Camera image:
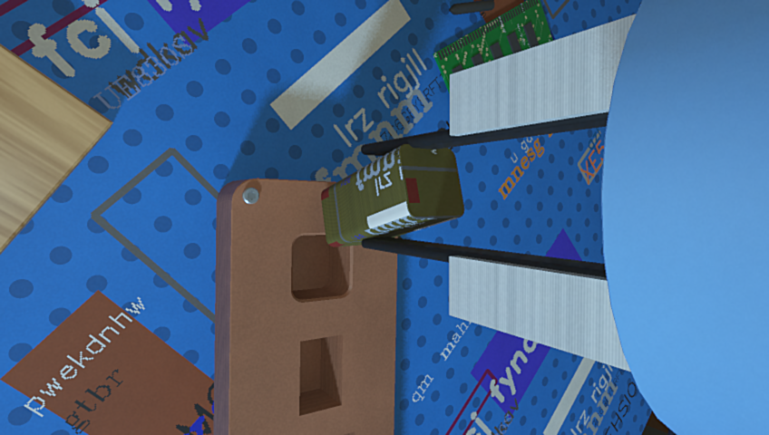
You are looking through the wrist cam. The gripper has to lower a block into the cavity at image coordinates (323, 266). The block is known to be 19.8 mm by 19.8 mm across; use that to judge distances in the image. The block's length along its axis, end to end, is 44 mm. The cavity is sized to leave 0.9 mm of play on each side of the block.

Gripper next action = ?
Tilt the block's tail end 14.1 degrees toward the bottom of the picture, pivoting on its leading end. Shift the block 18 mm toward the bottom of the picture and 4 mm toward the viewer. Then slide it straight in.

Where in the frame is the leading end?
(349, 217)

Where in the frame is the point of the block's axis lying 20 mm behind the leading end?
(381, 203)

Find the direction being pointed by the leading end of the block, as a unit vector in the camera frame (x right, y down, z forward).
[-0.56, 0.22, 0.80]

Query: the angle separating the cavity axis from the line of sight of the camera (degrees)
27.4 degrees

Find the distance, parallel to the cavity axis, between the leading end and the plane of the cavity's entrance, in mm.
4 mm

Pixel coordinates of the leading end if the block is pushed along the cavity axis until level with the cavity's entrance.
(342, 216)

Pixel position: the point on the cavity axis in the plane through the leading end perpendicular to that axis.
(329, 268)
